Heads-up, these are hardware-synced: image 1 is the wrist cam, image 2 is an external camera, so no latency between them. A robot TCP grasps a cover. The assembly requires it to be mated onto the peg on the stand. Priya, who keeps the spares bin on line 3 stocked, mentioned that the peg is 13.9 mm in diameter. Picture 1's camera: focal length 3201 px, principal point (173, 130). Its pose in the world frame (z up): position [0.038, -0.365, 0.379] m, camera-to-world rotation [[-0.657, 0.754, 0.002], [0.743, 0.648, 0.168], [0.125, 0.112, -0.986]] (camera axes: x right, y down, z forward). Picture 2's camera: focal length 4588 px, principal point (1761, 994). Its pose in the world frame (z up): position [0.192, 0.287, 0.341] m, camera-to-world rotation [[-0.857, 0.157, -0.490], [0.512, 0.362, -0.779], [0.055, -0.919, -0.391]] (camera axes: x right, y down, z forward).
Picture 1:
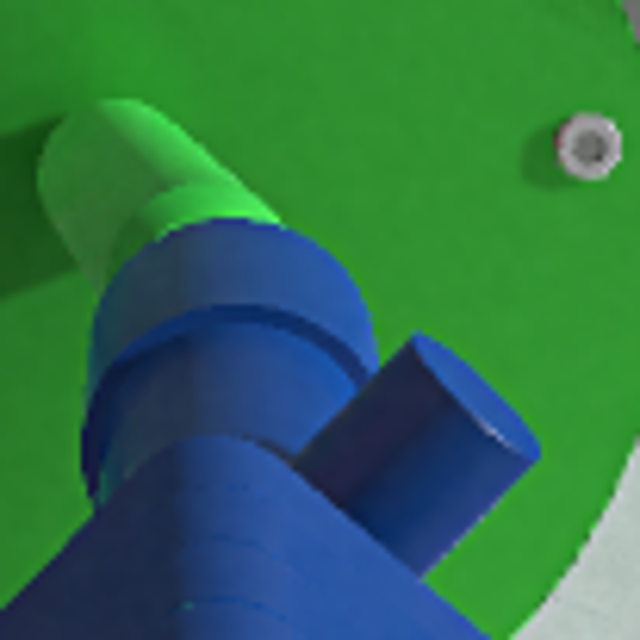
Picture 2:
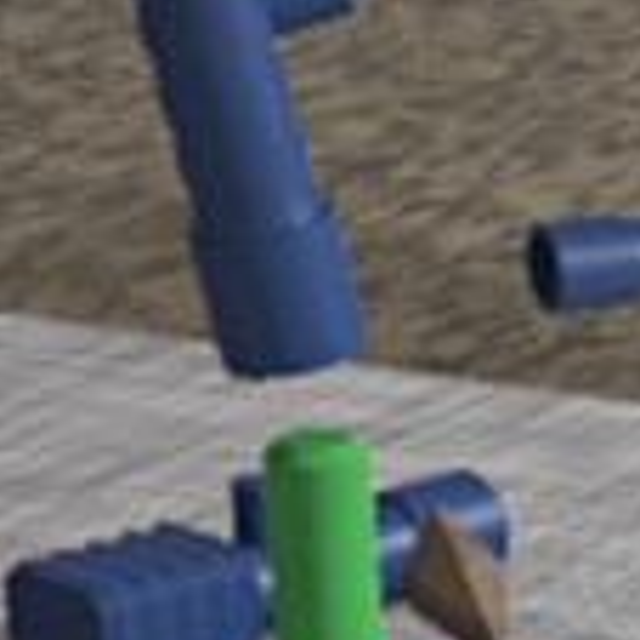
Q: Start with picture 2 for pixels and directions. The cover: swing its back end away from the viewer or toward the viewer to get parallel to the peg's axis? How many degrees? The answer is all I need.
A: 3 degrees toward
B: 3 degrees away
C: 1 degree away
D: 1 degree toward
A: B
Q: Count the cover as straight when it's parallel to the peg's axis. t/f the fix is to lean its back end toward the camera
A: false
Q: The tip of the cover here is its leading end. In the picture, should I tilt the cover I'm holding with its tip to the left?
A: Yes
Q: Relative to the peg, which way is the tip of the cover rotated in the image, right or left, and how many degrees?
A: Right, 11 degrees
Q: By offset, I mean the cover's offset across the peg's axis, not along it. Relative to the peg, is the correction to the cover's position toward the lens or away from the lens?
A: Away from the lens
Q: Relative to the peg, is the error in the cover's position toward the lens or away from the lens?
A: Toward the lens
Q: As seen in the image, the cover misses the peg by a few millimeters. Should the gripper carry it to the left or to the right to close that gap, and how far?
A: To the right, 1.5 mm
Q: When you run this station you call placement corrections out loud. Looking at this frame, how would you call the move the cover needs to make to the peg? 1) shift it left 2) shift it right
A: 2
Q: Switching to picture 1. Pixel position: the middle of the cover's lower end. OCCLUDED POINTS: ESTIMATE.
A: (231, 353)
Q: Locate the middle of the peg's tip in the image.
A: (206, 284)
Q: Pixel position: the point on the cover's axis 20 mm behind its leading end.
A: (237, 459)
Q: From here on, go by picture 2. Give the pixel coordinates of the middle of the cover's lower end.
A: (296, 354)
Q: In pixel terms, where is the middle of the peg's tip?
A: (314, 437)
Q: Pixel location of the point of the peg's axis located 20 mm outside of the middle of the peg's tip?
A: (304, 290)
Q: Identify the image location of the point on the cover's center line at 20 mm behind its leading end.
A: (256, 209)
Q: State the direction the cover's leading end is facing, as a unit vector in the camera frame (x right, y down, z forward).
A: [0.11, 0.87, 0.48]
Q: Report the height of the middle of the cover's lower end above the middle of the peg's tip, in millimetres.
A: 12.0
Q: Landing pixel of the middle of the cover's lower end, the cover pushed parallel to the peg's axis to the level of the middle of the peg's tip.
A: (303, 442)
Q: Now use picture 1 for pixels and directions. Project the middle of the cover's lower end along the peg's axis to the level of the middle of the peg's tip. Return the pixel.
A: (207, 322)
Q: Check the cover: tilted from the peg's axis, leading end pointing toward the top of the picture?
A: Yes
